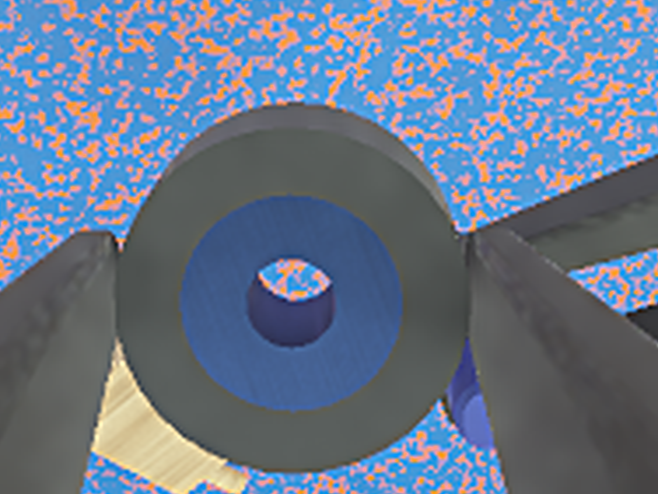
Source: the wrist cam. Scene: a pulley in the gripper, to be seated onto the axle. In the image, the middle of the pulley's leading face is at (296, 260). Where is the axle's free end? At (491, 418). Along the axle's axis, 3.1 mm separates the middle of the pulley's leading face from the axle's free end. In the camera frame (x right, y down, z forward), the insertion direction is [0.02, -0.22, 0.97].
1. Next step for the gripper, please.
Swing the pulley's tail end 3 degrees farther from the camera, pivoting on its leading end. Move the pulley 19.1 mm right and 24.7 mm farther from the camera. Then slide it straight on.
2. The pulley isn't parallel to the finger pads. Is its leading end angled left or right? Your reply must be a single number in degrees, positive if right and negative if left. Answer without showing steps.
2
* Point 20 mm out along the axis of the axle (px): (513, 485)
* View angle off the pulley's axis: 13 degrees
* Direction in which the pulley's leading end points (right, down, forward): [0.06, -0.18, 0.98]
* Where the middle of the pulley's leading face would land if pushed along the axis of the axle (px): (296, 253)
